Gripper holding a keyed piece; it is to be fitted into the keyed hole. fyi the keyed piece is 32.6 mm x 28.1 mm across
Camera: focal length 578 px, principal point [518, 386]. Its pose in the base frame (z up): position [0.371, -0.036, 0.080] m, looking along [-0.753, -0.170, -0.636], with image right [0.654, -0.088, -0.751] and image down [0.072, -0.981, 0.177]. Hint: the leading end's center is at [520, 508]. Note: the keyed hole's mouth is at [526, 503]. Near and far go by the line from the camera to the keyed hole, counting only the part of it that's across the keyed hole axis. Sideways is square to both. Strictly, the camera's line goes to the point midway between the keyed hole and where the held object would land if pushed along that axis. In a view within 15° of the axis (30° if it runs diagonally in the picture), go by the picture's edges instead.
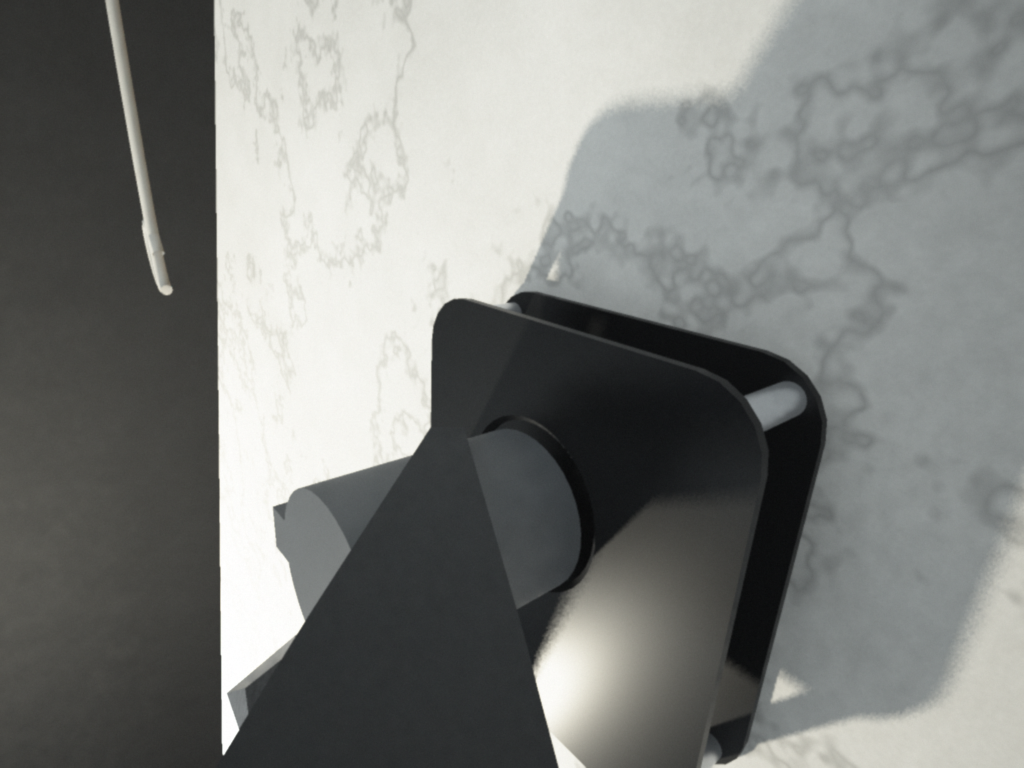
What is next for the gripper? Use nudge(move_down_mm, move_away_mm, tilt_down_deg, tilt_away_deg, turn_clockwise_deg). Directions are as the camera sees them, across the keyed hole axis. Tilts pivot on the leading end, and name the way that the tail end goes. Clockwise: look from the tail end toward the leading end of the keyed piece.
nudge(-0.3, -0.1, 0, 0, 0)
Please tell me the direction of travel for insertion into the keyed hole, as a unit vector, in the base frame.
[0.00, 0.00, -1.00]
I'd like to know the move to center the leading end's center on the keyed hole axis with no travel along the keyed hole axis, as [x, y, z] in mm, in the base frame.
[0.0, 0.3, 0.0]
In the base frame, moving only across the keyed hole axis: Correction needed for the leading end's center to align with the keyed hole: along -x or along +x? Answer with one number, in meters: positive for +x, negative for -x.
0.0000
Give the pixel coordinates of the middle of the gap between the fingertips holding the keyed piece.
[446, 513]
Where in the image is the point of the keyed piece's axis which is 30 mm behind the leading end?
[359, 575]
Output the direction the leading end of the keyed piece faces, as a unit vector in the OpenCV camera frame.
[0.75, -0.18, 0.64]
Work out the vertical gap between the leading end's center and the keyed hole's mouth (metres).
0.0016 m
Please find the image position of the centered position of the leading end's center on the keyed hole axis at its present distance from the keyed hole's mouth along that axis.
[520, 506]
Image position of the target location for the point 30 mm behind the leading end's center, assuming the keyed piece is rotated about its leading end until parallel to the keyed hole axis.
[359, 575]
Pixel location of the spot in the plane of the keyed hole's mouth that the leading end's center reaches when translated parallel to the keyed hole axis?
[527, 505]
